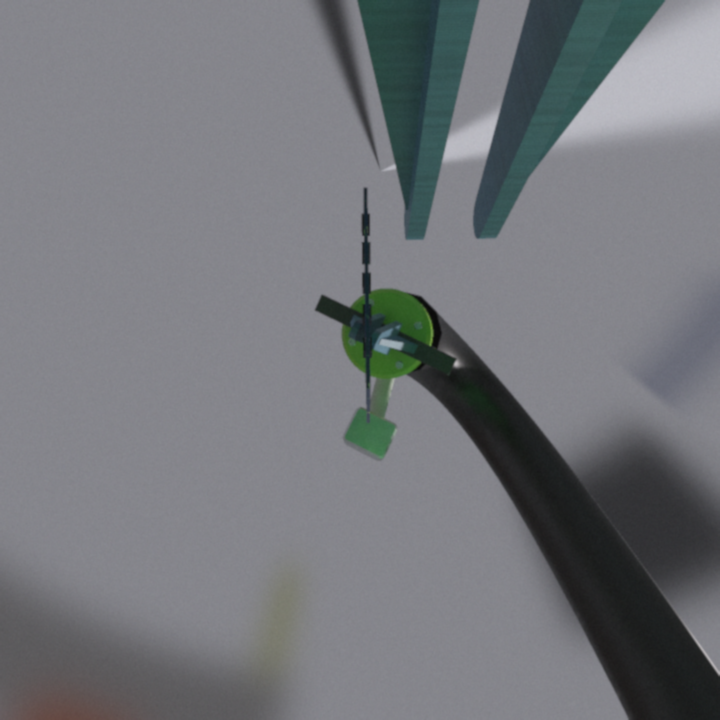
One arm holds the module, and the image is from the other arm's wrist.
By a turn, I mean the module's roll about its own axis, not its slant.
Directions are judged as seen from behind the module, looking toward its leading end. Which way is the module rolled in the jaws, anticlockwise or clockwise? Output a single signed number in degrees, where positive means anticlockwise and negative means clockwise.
-28

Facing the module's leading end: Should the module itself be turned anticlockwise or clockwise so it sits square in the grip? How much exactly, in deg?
28° clockwise

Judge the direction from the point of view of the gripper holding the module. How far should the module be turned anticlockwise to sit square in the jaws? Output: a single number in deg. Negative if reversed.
+28

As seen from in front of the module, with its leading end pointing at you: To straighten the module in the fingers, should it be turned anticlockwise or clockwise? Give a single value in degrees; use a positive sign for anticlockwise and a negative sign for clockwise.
-28

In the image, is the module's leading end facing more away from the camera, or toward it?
Toward
